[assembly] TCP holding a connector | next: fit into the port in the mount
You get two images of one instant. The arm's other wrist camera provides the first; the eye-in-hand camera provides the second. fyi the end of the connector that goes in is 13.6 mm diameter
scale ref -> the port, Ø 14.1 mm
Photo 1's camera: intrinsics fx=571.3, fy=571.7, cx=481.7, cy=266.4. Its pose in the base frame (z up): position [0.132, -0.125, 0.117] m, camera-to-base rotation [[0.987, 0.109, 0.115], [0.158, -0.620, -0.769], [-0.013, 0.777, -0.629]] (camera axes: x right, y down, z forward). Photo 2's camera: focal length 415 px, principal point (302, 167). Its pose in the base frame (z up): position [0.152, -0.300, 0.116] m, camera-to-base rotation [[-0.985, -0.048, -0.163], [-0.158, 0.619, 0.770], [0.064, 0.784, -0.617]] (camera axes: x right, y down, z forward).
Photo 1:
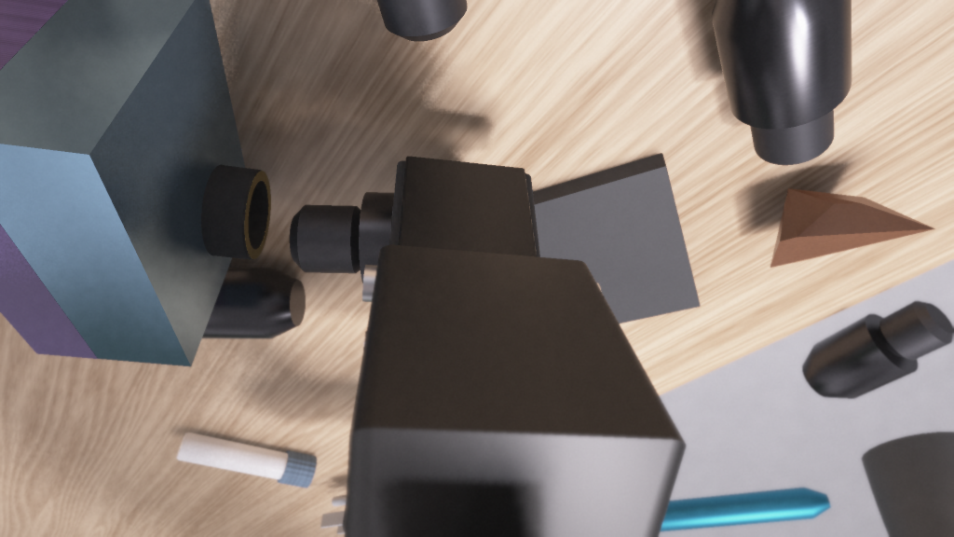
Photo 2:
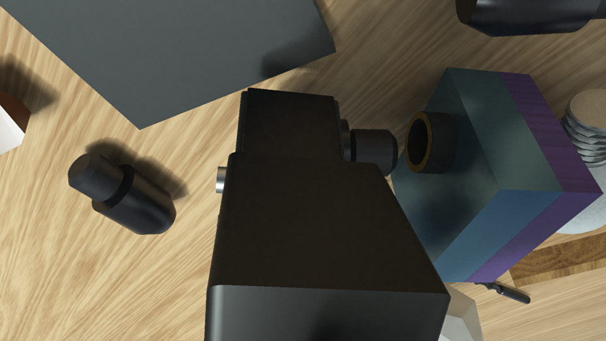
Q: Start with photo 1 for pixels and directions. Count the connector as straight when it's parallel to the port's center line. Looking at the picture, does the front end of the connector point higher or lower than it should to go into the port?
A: lower
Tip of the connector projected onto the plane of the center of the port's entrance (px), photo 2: (421, 154)
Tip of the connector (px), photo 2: (393, 153)
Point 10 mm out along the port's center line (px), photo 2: (385, 140)
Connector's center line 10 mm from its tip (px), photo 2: (358, 152)
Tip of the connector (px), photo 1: (296, 238)
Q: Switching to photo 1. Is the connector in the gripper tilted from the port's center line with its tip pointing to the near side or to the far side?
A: Far side
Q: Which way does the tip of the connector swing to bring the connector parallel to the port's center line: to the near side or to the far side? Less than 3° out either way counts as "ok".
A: Near side
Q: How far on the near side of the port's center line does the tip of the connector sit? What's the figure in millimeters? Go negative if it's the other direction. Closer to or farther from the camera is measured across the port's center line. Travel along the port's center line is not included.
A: 3.2
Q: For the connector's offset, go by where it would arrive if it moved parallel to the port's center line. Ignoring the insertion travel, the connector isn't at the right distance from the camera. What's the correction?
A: Move it farther from the camera.
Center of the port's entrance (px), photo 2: (417, 142)
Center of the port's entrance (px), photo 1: (258, 215)
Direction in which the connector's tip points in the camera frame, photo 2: [1.00, 0.00, 0.06]
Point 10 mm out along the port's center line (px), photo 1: (308, 221)
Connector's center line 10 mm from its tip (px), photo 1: (346, 239)
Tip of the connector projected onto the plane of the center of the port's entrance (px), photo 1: (252, 233)
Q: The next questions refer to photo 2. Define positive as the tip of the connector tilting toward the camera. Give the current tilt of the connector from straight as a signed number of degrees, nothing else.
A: 6
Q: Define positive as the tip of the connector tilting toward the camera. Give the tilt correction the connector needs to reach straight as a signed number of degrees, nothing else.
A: -6
